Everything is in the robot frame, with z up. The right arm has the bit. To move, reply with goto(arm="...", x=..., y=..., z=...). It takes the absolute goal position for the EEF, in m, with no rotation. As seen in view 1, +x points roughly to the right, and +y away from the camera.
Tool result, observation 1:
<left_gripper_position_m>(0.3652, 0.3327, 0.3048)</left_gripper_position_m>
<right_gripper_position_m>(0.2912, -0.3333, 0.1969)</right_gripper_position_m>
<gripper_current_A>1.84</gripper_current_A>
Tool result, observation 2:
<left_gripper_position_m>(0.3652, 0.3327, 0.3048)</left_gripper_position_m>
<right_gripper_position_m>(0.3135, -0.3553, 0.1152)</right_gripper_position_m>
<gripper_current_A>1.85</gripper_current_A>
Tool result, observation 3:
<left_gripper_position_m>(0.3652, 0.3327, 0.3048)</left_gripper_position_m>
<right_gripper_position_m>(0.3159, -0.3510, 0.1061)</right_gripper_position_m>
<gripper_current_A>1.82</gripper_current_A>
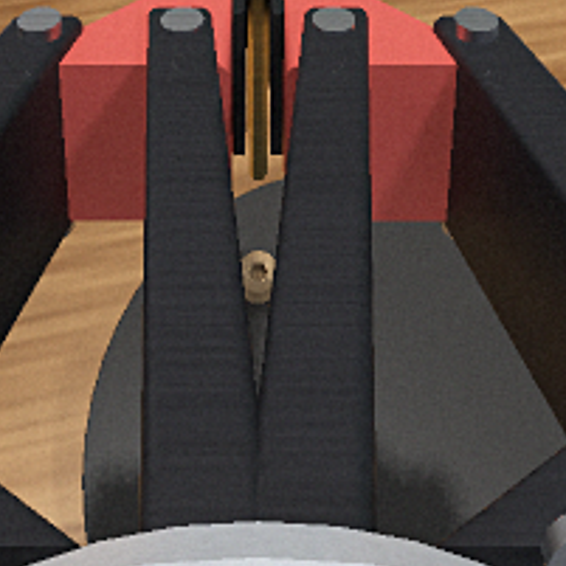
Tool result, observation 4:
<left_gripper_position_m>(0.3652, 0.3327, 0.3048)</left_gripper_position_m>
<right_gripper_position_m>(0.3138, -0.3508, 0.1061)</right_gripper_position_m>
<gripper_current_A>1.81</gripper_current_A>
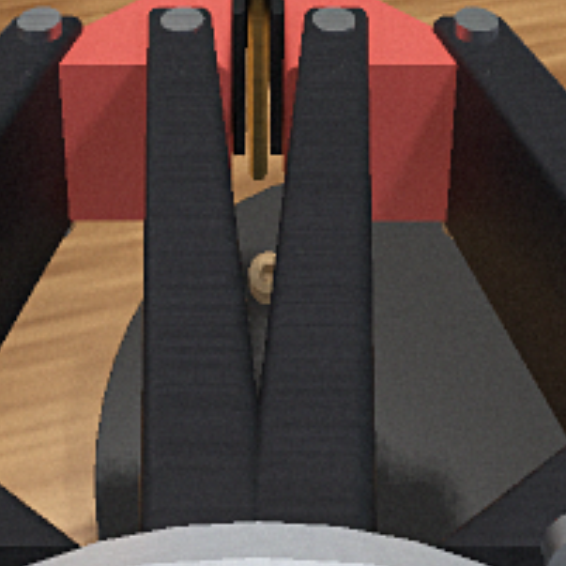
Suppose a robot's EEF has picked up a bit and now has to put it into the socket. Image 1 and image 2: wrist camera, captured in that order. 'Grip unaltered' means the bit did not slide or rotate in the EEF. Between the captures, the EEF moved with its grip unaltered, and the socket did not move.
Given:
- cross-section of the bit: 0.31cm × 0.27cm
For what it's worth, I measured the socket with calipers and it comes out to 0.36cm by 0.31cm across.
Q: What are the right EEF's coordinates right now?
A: (0.3138, -0.3508, 0.1061)
